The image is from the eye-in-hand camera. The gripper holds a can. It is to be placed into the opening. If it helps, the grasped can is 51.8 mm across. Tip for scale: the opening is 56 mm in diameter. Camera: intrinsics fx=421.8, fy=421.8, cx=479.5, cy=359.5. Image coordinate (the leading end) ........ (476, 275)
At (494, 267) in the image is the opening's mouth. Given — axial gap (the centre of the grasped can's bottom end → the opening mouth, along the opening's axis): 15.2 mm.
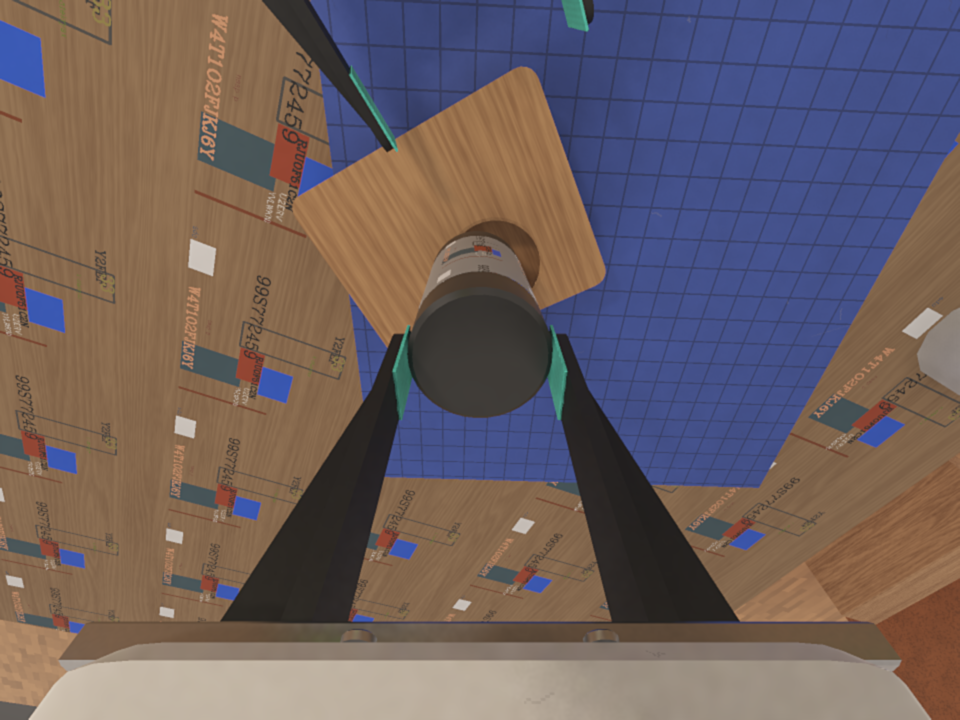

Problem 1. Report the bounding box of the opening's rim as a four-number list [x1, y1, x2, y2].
[449, 221, 540, 308]

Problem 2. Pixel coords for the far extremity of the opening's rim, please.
(495, 308)

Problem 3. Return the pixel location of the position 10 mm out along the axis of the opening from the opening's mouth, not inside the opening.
(495, 272)

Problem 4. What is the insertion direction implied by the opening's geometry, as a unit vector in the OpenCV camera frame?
[0.00, -0.53, 0.85]

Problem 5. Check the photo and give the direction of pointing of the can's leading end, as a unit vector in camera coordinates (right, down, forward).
[-0.02, -0.45, 0.89]

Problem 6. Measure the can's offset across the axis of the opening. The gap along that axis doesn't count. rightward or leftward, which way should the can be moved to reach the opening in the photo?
rightward

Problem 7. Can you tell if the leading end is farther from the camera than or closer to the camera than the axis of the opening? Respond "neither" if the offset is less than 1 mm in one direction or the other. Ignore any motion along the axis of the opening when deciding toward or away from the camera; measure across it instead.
neither

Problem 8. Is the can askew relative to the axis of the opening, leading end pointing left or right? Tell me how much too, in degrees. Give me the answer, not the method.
1 degree left

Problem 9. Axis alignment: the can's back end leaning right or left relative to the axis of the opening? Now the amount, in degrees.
1 degree right

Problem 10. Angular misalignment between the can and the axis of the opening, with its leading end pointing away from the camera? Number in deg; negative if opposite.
5

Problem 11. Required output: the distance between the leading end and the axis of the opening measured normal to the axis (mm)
11.2
